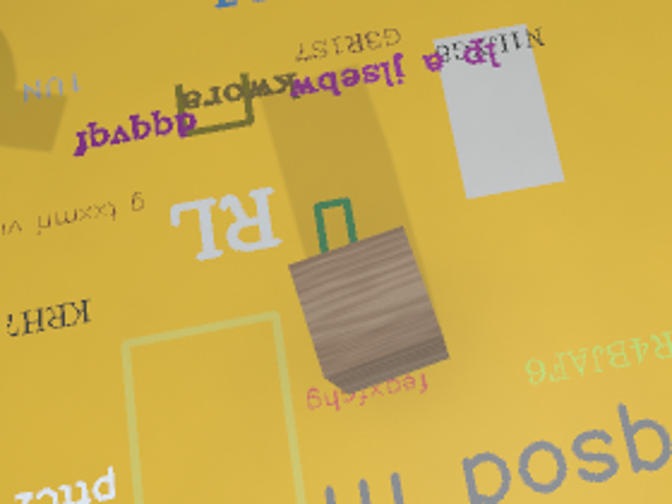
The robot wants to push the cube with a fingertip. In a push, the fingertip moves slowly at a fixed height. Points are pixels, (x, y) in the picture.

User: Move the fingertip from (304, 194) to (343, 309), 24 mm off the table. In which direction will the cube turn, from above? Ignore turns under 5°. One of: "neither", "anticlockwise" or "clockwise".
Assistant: anticlockwise
